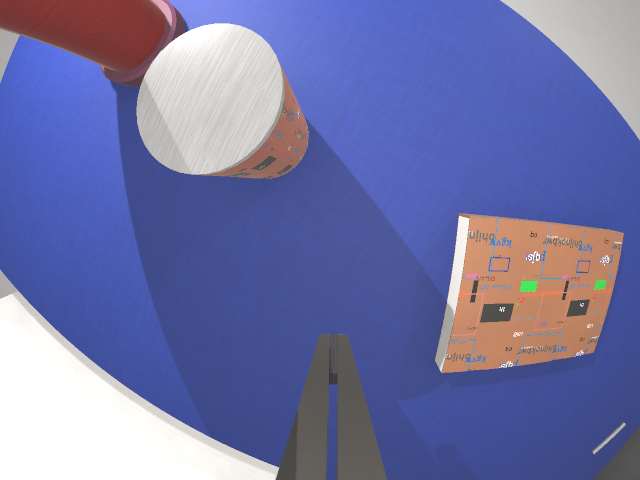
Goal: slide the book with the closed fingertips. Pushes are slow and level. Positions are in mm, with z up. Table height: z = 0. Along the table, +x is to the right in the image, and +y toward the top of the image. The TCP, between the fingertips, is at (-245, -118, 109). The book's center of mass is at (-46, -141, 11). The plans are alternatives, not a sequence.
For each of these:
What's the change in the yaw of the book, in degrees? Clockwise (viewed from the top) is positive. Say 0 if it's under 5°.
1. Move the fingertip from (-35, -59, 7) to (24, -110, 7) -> 21
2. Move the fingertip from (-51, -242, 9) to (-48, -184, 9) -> 0
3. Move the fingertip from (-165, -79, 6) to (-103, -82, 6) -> 11
